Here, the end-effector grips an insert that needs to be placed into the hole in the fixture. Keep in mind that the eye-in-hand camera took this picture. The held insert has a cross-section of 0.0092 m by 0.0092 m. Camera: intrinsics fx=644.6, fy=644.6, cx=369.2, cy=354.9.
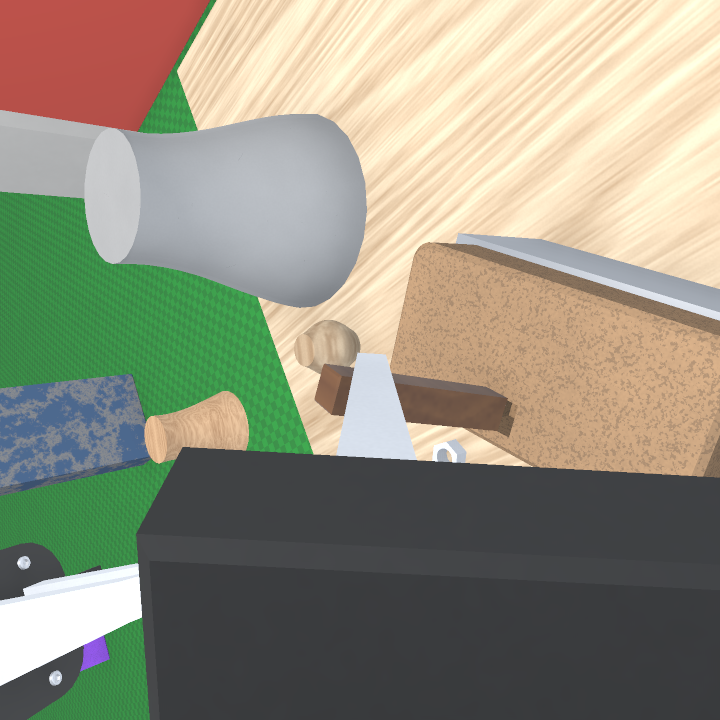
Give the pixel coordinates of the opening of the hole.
(499, 414)
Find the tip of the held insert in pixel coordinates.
(492, 408)
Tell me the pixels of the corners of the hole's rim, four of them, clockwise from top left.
(489, 391), (518, 405), (508, 437), (481, 422)
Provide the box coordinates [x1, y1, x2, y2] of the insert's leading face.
[479, 389, 507, 428]
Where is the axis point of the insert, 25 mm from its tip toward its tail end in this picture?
(417, 399)
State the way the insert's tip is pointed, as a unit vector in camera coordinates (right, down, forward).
[0.84, 0.13, 0.52]
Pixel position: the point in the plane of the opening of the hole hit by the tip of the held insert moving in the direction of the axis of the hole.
(499, 407)
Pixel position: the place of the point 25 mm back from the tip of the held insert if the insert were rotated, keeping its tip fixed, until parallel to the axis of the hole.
(432, 423)
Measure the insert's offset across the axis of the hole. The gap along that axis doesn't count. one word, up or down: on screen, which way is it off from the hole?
up
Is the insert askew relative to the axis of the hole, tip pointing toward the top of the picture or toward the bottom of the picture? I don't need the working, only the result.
down
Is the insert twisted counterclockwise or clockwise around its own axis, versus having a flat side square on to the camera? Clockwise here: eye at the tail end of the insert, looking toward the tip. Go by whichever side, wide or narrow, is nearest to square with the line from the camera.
clockwise
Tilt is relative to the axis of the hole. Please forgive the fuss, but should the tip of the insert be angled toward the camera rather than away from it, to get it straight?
No
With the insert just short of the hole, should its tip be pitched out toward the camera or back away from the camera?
Back away from the camera
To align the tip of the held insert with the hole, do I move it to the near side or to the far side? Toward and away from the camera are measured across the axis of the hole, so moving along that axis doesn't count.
far side
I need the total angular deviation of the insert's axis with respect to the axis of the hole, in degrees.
18
